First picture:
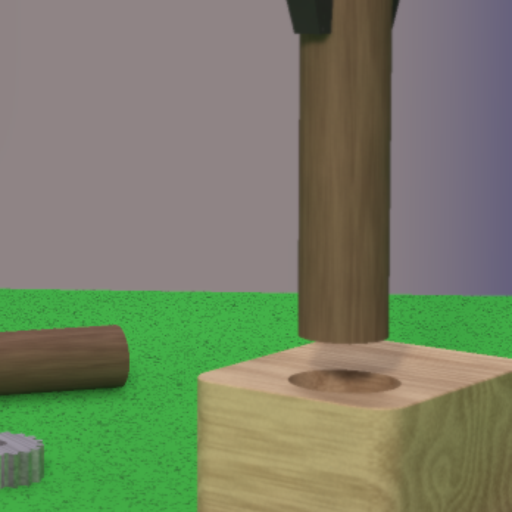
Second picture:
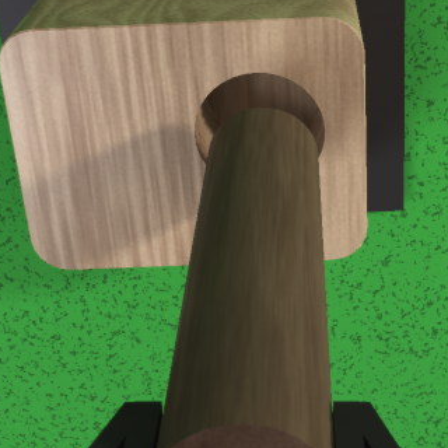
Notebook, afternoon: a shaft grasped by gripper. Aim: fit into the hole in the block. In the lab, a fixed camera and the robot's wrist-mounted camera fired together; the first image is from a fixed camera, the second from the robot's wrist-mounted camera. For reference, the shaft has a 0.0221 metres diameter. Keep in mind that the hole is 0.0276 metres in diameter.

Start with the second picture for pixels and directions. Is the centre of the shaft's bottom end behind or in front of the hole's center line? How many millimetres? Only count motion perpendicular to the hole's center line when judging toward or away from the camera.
In front, 0.3 mm
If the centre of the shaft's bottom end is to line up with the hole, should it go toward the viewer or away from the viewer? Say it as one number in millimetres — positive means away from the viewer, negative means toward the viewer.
0.3
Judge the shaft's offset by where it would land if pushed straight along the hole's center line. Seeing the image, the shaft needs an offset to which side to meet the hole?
The left
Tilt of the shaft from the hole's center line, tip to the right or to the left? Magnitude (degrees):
0°
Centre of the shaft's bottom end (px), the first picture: (343, 335)
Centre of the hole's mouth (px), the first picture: (344, 381)
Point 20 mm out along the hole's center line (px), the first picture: (345, 302)
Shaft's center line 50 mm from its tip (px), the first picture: (344, 136)
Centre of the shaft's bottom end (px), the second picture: (263, 157)
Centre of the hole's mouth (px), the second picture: (259, 133)
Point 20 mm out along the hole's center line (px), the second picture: (256, 177)
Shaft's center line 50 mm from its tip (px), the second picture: (254, 304)
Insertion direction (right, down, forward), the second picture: [0.00, -0.43, 0.90]
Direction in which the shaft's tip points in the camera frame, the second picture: [0.00, -0.43, 0.90]
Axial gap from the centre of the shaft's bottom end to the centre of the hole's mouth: 11.8 mm
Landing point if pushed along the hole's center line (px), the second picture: (264, 132)
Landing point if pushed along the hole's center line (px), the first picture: (342, 382)
